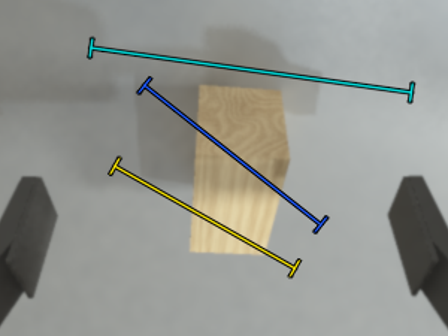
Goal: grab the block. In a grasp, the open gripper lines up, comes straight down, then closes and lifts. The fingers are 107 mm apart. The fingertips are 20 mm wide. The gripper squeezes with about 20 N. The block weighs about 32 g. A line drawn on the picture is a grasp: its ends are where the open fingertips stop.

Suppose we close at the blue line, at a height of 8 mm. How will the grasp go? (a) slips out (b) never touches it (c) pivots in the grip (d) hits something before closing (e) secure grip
e
